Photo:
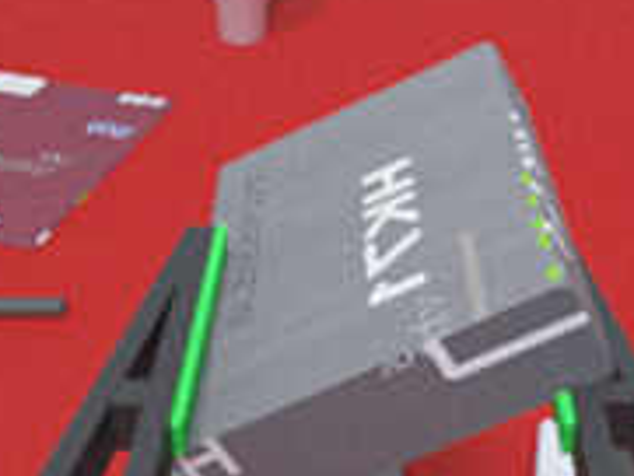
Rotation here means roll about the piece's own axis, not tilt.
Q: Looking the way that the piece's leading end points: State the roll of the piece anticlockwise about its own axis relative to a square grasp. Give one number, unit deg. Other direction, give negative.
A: 27
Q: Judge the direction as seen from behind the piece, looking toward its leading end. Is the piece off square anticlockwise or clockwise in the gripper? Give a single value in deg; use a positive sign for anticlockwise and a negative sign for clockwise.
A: 27
